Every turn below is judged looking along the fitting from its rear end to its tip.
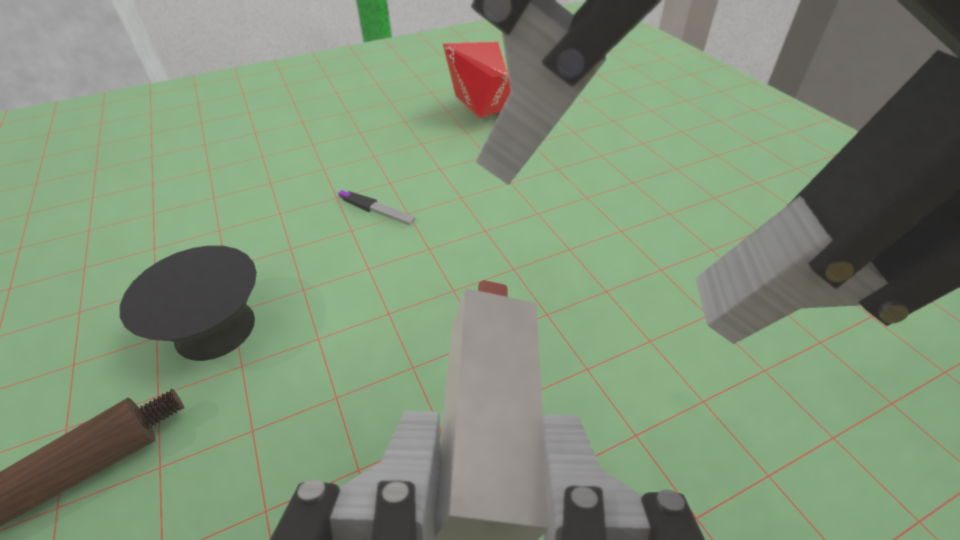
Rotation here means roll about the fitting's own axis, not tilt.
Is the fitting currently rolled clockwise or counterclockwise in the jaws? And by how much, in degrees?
15° clockwise
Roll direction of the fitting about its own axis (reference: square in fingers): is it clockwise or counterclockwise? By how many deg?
15° clockwise
